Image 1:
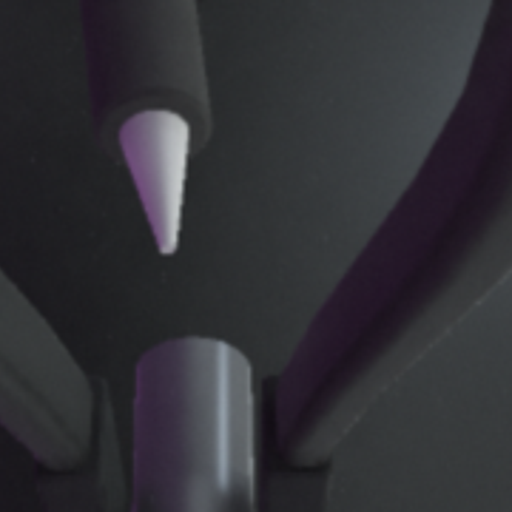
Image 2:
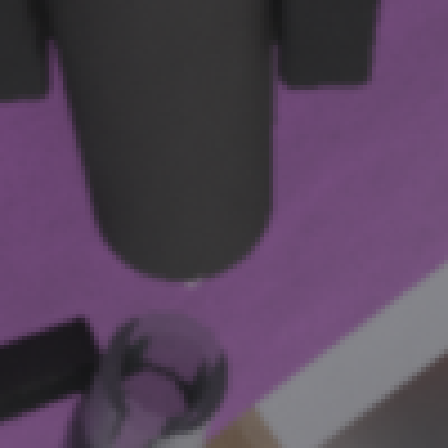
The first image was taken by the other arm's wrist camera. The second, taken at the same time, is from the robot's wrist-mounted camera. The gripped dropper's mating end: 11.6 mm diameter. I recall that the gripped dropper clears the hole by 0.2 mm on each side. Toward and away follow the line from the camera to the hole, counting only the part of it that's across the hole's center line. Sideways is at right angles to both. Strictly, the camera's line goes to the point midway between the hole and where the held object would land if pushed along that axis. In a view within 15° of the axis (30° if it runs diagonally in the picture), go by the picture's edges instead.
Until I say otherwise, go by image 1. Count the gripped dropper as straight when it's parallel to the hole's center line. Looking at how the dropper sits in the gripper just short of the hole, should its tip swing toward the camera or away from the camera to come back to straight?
Its tip should swing 9° toward the camera.

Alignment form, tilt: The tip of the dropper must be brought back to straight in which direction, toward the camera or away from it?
The tip must be brought back 9° toward the camera.

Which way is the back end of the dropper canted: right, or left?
It's canted left.

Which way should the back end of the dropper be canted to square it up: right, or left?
It should be canted right.

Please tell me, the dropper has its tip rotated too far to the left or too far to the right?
Too far to the right.

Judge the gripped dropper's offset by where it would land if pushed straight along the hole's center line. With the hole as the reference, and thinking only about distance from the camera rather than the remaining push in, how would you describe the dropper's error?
Further from the camera than the target

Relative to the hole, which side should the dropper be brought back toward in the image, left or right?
Right

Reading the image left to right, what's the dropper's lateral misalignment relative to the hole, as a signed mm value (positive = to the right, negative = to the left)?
-4 mm
